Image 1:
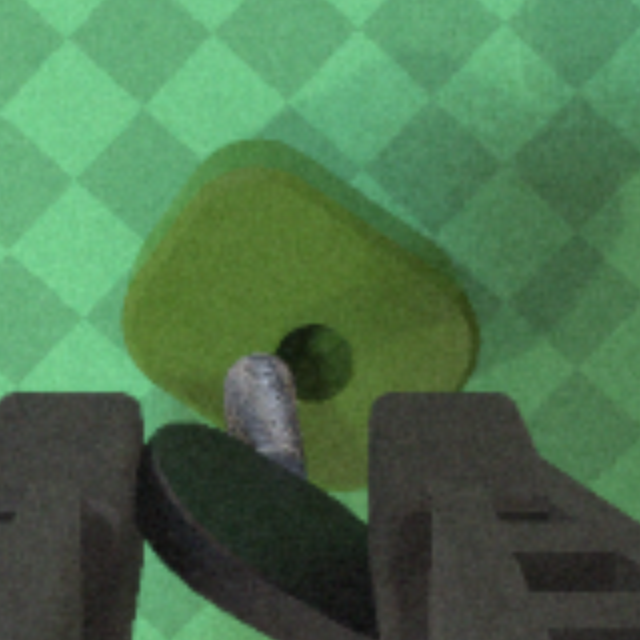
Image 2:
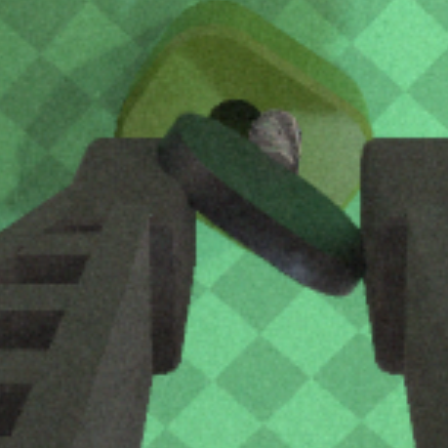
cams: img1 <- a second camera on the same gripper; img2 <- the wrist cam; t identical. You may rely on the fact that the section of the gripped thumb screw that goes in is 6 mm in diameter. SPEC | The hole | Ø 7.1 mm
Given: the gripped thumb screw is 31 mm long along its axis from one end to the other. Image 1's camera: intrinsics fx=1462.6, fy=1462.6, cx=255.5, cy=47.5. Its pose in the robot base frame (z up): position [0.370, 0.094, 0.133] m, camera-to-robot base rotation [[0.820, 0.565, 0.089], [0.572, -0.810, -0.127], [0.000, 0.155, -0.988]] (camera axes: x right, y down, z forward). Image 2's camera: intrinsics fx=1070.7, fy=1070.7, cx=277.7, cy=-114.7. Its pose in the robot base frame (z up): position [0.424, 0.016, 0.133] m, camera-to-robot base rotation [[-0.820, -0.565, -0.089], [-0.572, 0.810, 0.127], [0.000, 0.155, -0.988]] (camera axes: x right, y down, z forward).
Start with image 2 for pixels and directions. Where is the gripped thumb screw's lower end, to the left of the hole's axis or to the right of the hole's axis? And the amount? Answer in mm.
right, 5 mm

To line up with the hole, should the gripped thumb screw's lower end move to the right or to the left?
left

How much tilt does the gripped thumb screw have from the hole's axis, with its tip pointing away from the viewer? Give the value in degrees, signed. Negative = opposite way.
6

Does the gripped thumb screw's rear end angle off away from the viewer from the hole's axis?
no

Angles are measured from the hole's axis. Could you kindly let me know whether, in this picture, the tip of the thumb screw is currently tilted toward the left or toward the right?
The tip is tilted toward the right.

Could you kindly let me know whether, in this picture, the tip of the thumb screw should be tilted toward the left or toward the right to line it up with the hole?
The tip should be tilted toward the left.

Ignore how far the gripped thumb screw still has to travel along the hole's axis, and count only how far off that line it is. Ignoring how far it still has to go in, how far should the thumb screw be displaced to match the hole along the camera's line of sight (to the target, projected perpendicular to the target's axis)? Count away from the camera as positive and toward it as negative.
+1 mm

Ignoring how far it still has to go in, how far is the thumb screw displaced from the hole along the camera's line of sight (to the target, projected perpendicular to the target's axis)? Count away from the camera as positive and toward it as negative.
-1 mm
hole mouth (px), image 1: (314, 363)
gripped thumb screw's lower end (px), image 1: (259, 383)
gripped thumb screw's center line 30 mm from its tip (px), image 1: (280, 606)
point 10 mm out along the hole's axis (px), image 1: (319, 409)
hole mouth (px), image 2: (235, 127)
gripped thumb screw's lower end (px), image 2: (275, 133)
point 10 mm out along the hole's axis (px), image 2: (231, 162)
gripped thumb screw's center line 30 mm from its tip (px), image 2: (260, 229)
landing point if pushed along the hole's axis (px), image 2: (276, 123)
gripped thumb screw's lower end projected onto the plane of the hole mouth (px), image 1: (258, 369)

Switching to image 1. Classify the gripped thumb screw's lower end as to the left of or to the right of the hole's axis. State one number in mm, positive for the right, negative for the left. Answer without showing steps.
-5
